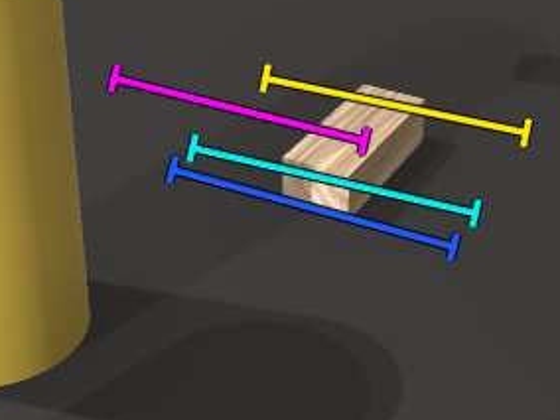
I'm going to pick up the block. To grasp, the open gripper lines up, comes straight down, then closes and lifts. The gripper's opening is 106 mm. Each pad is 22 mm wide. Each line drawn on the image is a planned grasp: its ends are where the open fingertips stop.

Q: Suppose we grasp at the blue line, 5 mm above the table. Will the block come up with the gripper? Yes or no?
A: Yes
